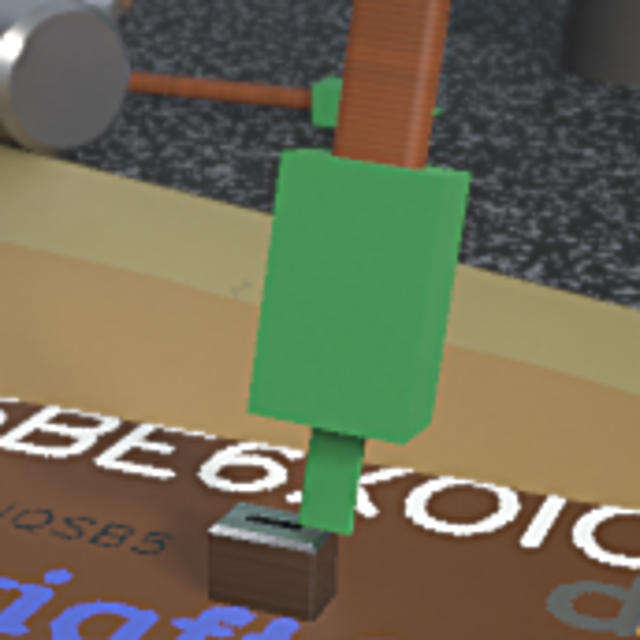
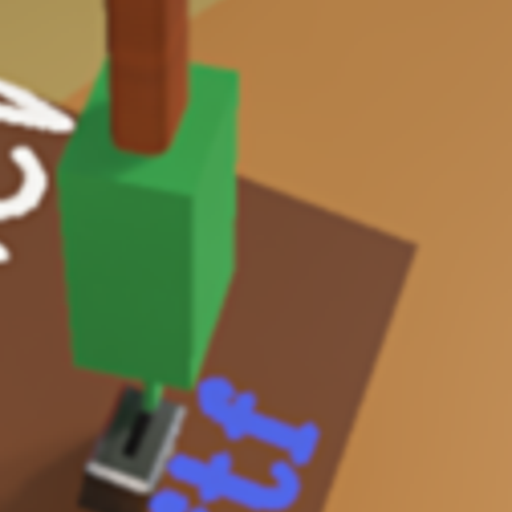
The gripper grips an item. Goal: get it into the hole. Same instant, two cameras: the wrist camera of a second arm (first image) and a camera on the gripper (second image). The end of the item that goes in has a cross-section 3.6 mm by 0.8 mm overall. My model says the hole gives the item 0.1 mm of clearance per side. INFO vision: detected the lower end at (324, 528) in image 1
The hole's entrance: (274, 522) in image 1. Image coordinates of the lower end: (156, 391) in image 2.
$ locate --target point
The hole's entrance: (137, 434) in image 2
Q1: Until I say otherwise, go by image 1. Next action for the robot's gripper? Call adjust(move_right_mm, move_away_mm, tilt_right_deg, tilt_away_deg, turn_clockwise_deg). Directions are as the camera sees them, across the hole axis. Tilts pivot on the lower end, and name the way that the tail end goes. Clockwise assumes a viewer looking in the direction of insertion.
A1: adjust(-3.3, 1.3, -6, -9, 3)
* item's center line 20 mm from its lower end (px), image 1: (369, 226)
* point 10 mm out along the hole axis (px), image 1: (277, 381)
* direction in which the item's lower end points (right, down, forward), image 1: [-0.14, 0.97, 0.18]
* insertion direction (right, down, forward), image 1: [-0.03, 0.94, 0.34]
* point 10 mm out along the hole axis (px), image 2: (159, 351)
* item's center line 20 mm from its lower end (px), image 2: (151, 173)
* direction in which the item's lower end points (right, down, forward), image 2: [0.01, 0.52, 0.86]
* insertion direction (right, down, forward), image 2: [-0.16, 0.42, 0.89]
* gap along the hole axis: 0.3 mm
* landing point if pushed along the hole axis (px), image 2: (155, 394)
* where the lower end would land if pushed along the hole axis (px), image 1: (324, 532)
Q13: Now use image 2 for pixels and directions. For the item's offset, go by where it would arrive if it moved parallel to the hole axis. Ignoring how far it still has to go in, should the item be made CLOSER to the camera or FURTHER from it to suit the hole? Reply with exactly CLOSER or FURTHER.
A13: CLOSER
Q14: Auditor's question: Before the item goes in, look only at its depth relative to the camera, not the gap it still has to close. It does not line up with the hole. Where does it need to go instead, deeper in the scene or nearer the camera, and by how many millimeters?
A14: Nearer the camera, 3.6 mm
